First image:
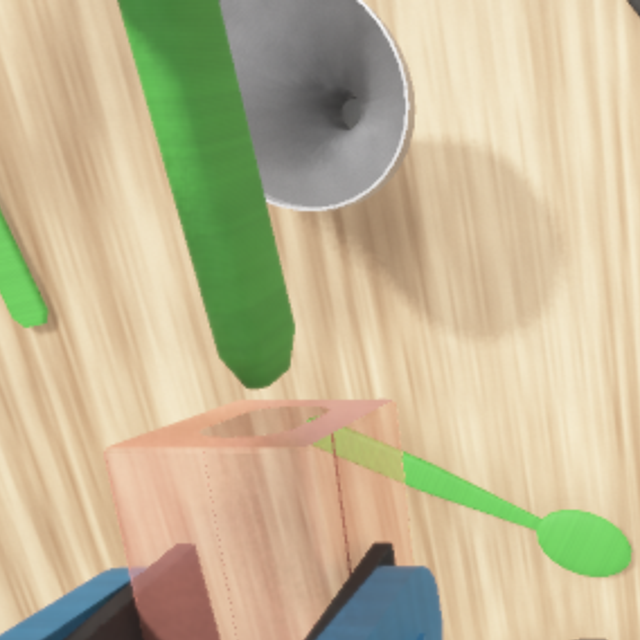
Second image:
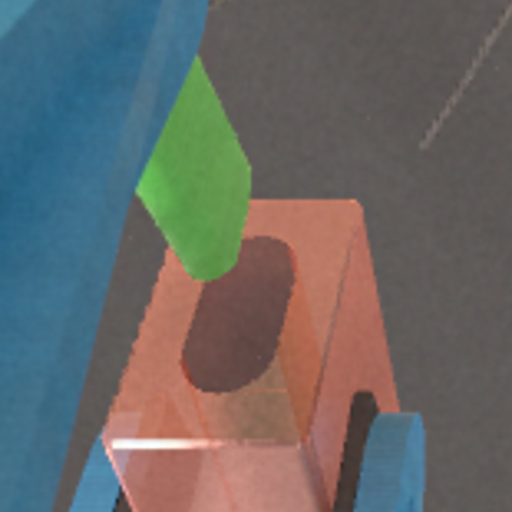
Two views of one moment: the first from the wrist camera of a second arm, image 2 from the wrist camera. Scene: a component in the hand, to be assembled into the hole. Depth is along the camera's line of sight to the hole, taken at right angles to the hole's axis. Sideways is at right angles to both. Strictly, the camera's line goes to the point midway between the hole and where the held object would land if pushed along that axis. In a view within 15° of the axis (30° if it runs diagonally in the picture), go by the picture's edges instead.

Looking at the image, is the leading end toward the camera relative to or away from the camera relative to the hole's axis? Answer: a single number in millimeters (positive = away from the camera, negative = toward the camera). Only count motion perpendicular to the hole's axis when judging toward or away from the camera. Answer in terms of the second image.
+6.1
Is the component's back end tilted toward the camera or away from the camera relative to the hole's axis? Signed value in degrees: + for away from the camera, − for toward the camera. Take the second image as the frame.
-10
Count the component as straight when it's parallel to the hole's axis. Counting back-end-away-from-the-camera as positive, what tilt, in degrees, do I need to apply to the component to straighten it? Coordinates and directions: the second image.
10 degrees
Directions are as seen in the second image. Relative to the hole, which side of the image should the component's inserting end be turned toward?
Left
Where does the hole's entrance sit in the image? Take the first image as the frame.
[268, 420]
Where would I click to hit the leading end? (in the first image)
[268, 376]
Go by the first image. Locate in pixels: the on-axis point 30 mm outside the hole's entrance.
[218, 95]
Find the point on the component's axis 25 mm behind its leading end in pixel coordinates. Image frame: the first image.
[201, 119]
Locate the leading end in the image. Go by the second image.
[229, 235]
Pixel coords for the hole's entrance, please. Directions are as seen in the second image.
[241, 310]
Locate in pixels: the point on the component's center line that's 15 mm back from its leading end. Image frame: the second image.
[189, 163]
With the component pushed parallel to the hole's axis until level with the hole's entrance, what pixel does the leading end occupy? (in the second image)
[235, 258]
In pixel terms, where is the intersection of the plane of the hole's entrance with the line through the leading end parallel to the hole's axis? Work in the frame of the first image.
[273, 410]
